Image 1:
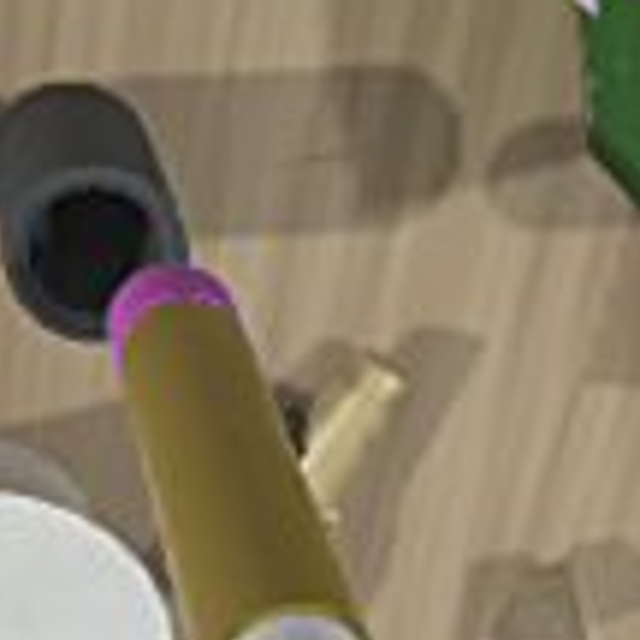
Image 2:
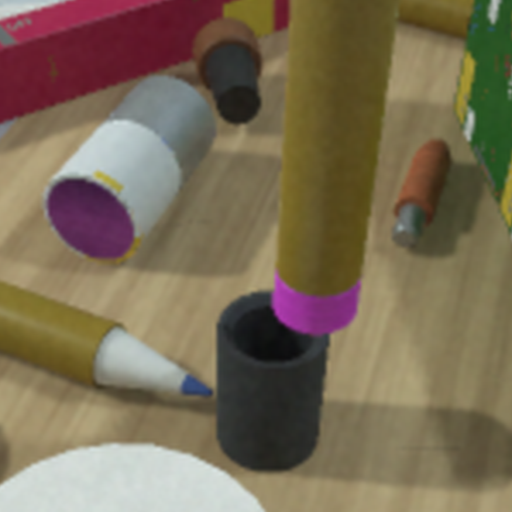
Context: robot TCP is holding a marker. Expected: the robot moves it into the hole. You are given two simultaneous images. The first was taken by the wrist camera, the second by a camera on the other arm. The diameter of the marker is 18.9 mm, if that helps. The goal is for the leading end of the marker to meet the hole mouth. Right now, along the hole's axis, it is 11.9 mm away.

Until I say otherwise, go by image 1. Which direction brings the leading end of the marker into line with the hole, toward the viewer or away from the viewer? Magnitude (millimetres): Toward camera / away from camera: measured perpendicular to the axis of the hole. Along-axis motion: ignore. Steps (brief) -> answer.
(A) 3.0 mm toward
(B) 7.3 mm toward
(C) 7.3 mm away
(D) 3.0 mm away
Image 1: leading end at x=173, y=323, hole at x=97, y=257
Image 2: leading end at x=314, y=308, hole at x=273, y=327
Let g be the gap along the axis, d the offset away from image 1's camera, and s the offset to the right in image 1
s ≈ 7.8 mm
In image 1 it looks 11.0 mm out along the axis: 0.39 g + 0.92 d - 0.04 s = 11.0
In image 2 it looks 4.8 mm out along the axis: 0.73 g - 0.67 d + 0.13 s = 4.8
Solving: g = 11.9 mm, d = 7.3 mm
Answer: B
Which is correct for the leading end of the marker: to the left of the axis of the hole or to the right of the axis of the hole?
Right
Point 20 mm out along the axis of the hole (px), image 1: x=112, y=315
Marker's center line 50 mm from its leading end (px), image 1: x=230, y=495
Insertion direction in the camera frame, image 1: [-0.26, -0.60, 0.75]
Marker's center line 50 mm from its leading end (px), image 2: x=333, y=114
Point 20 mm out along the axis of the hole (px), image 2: x=277, y=262
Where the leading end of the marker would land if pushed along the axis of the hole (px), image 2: x=311, y=346
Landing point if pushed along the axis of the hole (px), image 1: x=161, y=289
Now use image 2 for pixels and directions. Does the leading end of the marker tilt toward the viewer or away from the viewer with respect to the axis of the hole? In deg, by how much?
0°
